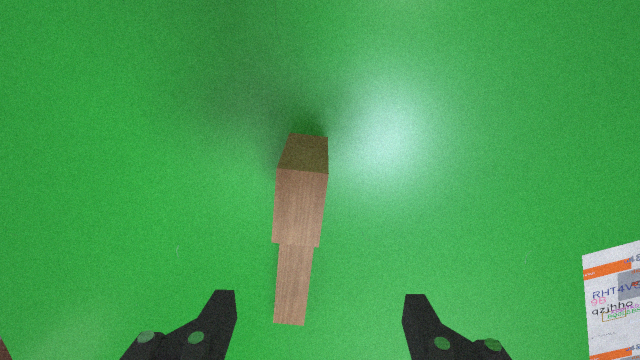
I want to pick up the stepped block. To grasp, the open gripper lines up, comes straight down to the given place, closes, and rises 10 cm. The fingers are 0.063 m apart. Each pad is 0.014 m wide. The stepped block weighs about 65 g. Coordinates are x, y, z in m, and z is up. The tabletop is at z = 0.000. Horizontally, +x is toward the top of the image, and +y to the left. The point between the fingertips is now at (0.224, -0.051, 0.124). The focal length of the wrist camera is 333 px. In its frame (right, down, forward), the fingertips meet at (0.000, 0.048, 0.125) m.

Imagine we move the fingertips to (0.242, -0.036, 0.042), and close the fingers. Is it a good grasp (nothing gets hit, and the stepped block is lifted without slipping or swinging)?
Yes.
